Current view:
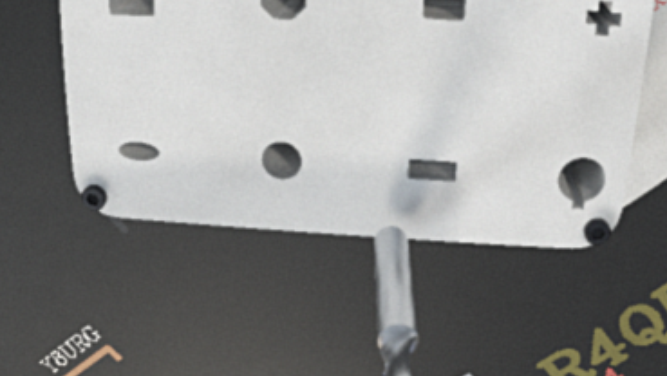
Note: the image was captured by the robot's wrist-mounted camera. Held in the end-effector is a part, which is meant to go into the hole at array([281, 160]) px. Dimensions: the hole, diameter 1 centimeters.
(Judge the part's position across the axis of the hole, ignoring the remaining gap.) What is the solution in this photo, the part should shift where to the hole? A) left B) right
A

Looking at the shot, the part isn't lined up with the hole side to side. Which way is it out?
Right

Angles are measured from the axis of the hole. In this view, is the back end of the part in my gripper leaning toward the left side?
No

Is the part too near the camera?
No

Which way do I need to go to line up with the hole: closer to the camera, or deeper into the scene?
Closer to the camera.
